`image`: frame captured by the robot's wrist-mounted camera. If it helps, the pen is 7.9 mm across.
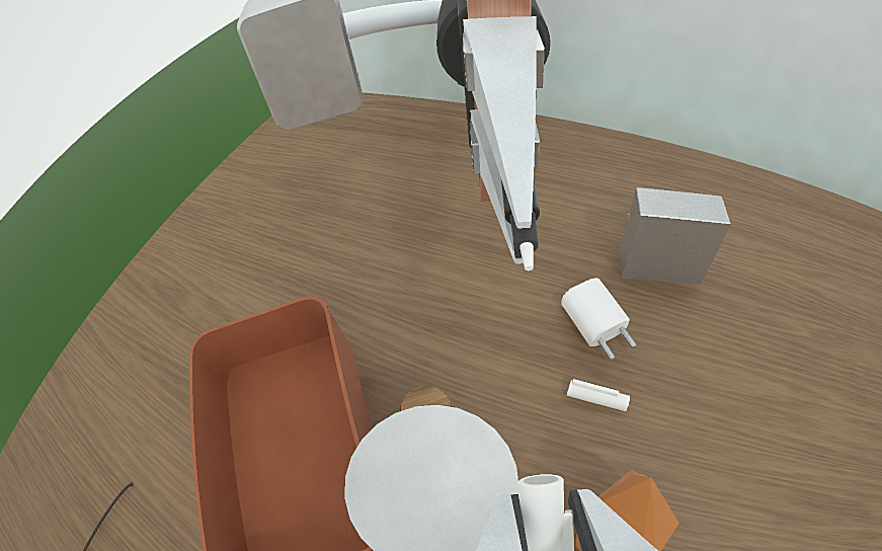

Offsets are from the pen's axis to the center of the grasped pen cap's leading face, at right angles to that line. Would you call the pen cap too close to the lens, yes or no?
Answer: No

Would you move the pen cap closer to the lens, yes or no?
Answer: Yes

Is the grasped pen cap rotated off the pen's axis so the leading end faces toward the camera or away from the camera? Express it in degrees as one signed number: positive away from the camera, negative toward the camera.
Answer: -22

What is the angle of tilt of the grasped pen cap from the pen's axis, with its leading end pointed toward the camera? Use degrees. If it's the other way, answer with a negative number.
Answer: 22

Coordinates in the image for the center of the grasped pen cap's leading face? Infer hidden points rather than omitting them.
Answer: (540, 479)

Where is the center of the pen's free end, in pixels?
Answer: (529, 268)

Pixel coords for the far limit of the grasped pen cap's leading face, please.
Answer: (540, 474)

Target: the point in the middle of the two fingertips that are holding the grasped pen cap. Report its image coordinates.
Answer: (543, 497)

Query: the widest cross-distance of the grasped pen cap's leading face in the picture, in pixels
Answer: 45 px

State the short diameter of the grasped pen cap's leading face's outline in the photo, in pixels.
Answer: 11 px

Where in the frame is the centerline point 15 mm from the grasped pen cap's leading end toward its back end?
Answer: (542, 536)

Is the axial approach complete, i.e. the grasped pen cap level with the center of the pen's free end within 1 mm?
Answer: No

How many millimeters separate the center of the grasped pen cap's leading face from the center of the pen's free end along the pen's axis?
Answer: 57.3 mm

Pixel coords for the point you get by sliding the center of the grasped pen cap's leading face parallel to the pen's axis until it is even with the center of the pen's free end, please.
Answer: (525, 278)
